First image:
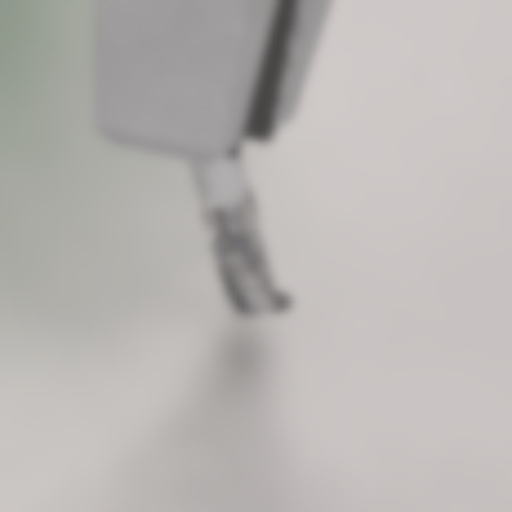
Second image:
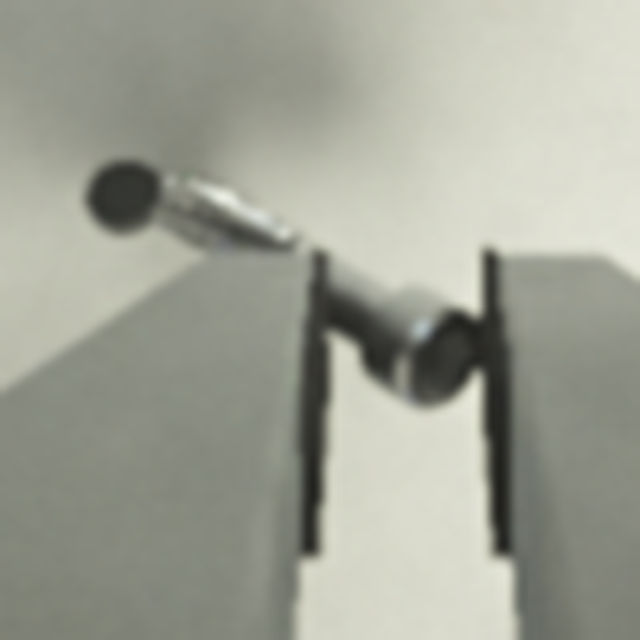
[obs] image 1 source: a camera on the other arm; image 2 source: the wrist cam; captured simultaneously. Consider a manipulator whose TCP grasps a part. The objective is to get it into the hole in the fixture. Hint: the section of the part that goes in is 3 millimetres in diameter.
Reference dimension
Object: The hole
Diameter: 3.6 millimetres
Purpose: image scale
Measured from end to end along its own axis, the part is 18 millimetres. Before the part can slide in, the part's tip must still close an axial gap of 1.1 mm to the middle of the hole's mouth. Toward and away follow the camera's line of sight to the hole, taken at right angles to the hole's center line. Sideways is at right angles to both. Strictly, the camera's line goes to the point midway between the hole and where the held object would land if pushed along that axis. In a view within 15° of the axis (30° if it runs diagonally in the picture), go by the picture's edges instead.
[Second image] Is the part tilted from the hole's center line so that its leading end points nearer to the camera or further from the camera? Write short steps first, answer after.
Leading end at (182, 201)
10 mm back along its center line: (320, 285)
If it were straight, that would be at (224, 279)
The difference has a component of 60.2 px further from the camera
At about 22.04 px/mm, that's 60.2 / 22.04 = 2.7 mm
Its tail end leans asin(2.7 / 10) = 16° that way, so its leading end points nearer to the camera
Answer: Nearer

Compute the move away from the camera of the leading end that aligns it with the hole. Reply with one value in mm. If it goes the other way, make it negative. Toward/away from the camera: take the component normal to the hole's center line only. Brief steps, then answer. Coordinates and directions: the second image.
The second image: leading end at (182, 201), hole at (124, 197)
The first image: leading end at (251, 299), hole at (262, 300)
Let g be the gap along the axis, d the offset away from the second image's camera, and s the offset to the right in the second image
s ≈ 2.2 mm
In the second image it looks 1.3 mm out along the axis: 0.36 g + 0.93 d - 0.02 s = 1.3
In the first image it looks 0.0 mm out along the axis: 0.91 g - 0.08 d - 0.41 s = 0.0
Solving: g = 1.1 mm, d = 1.0 mm
Answer: -1.0

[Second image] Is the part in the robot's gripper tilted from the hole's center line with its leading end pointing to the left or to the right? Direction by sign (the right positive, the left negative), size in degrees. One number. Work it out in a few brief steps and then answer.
Leading end at (182, 201)
10 mm back along its center line: (320, 285)
If it were straight, that would be at (224, 279)
The difference has a component of 83.1 px to the right
At about 23.98 px/mm, that's 83.1 / 23.98 = 3.5 mm
Its tail end leans asin(3.5 / 10) = 20° that way, so its leading end points to the left
Answer: -20
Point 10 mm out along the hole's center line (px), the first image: (273, 138)
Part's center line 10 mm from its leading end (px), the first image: (220, 177)
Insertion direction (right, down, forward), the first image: [-0.07, 0.92, 0.39]
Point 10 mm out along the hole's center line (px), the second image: (162, 274)
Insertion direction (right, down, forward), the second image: [-0.23, -0.24, 0.94]
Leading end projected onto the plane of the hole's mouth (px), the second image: (178, 194)
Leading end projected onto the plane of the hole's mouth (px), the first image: (250, 317)
